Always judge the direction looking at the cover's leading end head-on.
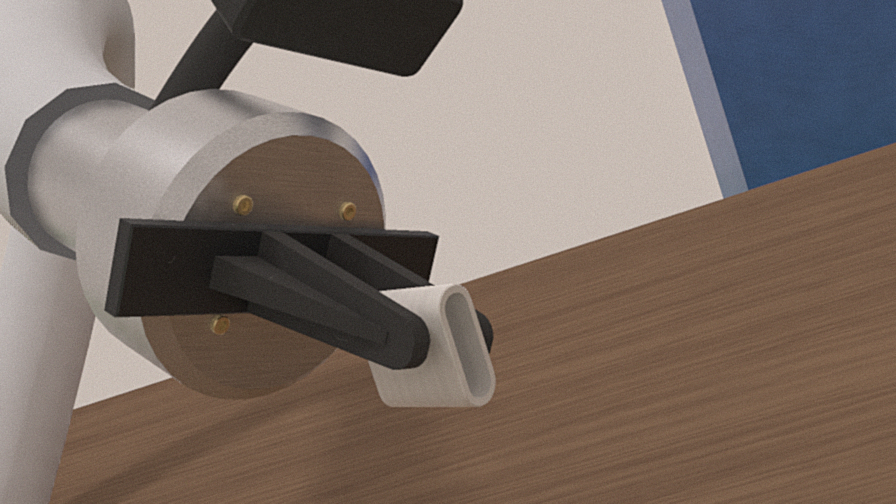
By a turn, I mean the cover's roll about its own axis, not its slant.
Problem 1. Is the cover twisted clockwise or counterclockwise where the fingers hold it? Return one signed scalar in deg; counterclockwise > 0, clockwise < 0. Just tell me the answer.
21
